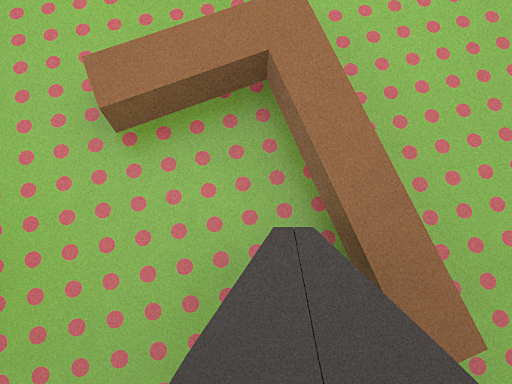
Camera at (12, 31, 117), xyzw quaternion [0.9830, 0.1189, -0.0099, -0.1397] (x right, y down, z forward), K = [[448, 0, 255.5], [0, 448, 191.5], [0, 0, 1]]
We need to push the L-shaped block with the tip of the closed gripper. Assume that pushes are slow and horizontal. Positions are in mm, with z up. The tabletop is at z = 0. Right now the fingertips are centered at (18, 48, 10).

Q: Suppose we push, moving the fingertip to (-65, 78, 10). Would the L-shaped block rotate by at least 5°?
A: No
